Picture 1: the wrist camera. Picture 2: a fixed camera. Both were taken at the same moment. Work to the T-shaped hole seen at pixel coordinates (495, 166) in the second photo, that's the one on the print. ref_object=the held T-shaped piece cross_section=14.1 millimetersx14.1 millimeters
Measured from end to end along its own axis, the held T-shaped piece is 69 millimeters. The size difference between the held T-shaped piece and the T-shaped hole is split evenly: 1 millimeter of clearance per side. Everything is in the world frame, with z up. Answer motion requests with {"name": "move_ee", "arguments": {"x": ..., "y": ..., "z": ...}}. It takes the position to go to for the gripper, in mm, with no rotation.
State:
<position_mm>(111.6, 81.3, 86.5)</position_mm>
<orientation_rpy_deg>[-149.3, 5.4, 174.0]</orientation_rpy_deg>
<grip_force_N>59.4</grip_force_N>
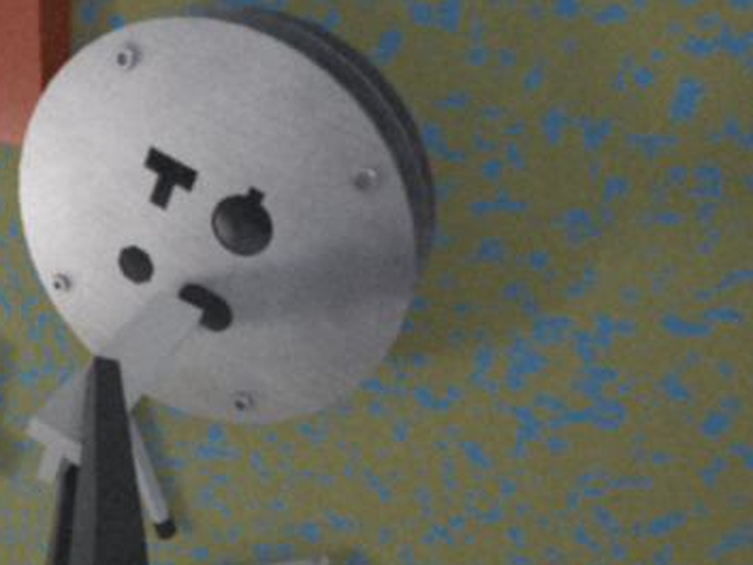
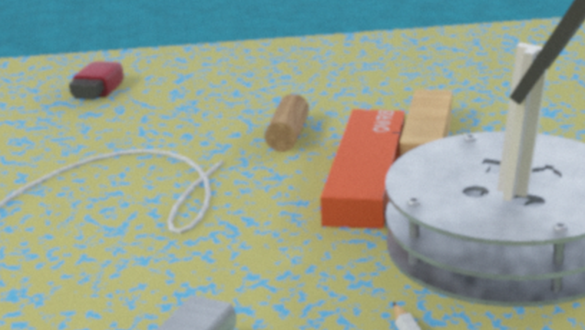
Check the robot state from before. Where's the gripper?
(111.6, 81.3, 86.5)
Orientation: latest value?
[-149.3, 5.4, 174.0]
